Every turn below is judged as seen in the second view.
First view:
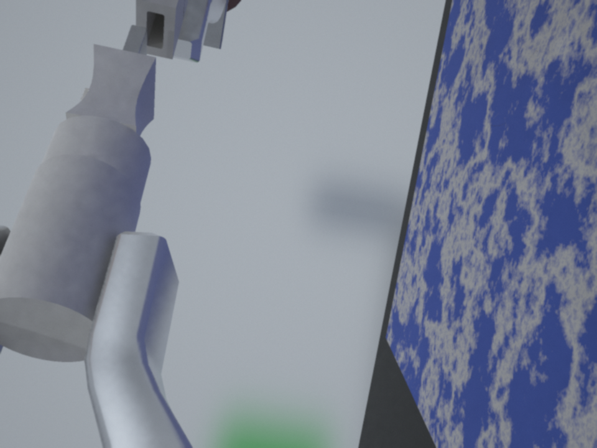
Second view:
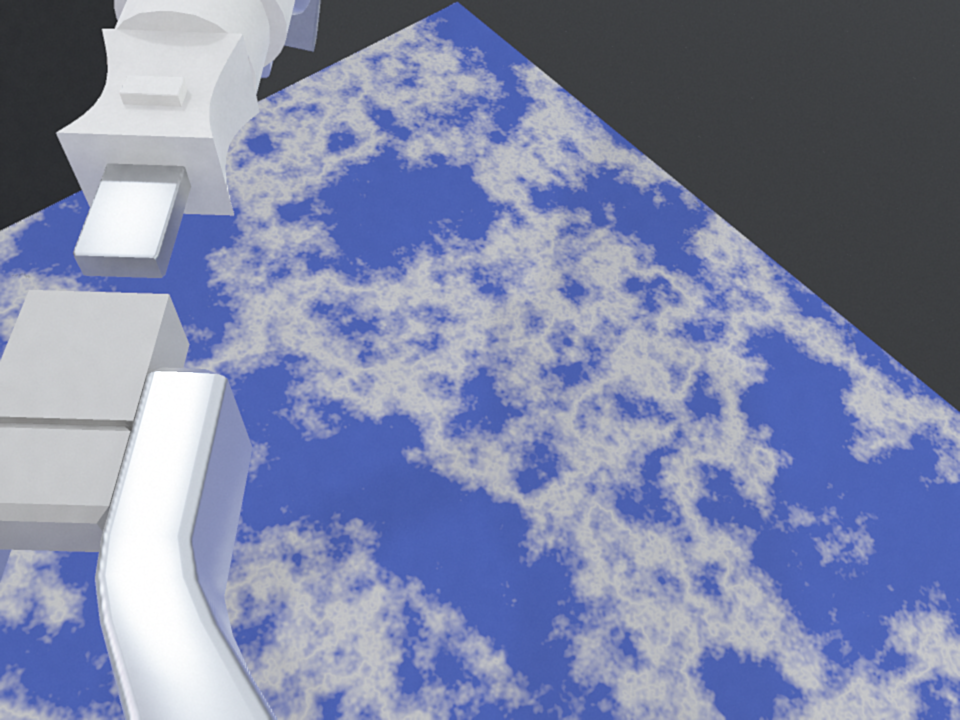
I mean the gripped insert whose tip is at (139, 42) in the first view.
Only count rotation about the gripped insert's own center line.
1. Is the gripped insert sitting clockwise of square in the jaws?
no
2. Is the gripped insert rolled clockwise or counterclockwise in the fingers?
counterclockwise
